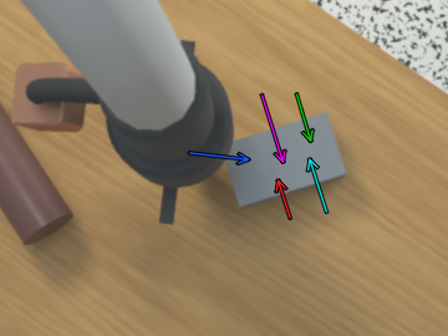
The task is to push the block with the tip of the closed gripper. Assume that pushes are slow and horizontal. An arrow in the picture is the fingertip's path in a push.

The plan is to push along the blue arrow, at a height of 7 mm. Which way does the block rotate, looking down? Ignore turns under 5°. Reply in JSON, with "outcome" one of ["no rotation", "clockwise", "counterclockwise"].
{"outcome": "no rotation"}
